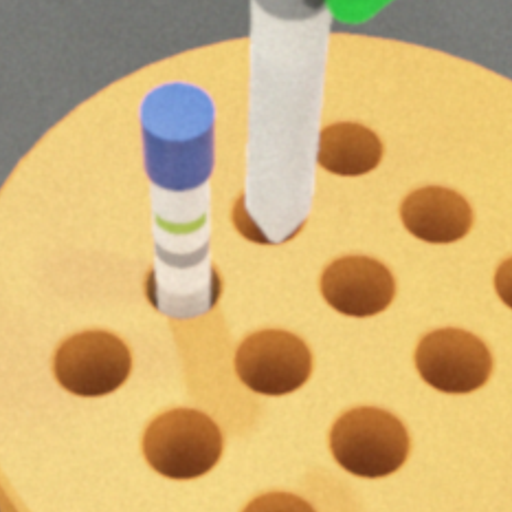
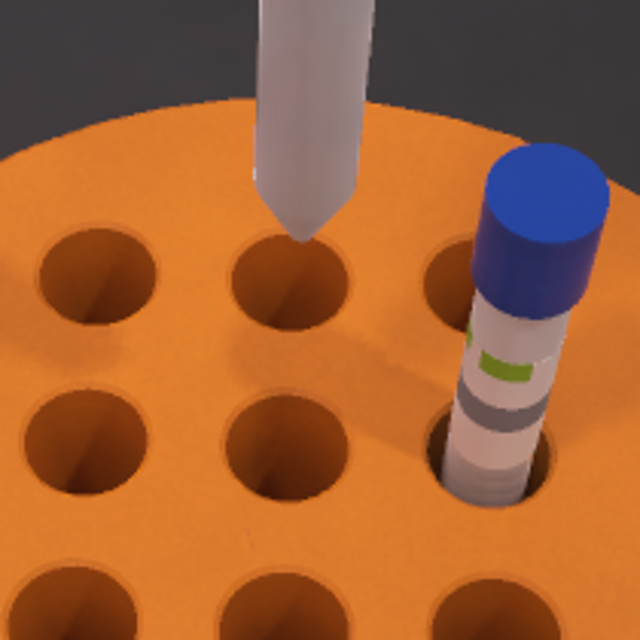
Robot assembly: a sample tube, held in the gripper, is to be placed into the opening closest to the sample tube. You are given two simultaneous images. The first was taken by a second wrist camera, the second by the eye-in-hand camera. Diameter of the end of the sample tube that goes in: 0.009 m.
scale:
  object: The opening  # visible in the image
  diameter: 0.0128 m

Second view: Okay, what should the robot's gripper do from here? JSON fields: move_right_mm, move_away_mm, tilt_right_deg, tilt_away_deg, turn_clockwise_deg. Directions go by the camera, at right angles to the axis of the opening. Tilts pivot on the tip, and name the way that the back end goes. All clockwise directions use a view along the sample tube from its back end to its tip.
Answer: {"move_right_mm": 0.0, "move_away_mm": -1.3, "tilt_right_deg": 0, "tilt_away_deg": 0, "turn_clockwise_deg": 0}
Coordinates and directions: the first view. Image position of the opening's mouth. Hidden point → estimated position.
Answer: (273, 359)
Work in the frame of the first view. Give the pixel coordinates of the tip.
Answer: (276, 236)
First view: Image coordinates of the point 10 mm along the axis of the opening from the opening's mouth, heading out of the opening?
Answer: (275, 327)
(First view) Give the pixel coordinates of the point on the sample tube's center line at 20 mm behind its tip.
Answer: (282, 144)
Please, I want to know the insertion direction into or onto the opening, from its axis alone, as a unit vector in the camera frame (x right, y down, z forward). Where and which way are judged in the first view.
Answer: [-0.01, 0.52, 0.85]
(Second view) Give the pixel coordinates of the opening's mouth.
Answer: (287, 444)
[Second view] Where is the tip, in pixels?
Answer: (301, 231)
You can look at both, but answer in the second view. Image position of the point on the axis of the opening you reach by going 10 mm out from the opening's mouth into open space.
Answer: (290, 393)
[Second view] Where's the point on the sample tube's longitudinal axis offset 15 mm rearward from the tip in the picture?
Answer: (308, 126)
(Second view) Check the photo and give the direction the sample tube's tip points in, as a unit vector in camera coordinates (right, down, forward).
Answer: [-0.01, 0.52, 0.85]
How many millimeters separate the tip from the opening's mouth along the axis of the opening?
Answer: 36 mm
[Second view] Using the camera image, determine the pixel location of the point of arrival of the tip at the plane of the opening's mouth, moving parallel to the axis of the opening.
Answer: (287, 434)
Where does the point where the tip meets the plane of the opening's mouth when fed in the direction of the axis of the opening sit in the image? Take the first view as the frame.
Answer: (268, 364)
